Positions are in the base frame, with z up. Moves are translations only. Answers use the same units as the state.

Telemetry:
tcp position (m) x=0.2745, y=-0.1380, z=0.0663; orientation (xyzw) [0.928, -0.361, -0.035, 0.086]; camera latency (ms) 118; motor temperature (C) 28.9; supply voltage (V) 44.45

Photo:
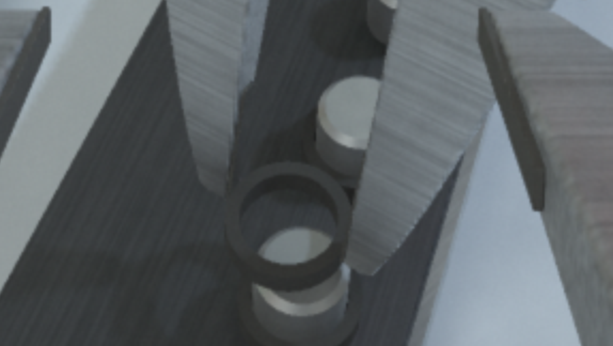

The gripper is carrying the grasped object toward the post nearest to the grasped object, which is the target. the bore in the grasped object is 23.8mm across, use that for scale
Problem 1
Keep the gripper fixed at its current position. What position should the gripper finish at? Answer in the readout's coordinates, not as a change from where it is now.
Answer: x=0.2745, y=-0.1380, z=0.0663
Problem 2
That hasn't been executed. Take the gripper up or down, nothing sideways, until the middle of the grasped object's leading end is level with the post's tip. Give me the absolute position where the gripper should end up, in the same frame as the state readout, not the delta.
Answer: x=0.2745, y=-0.1380, z=0.0661
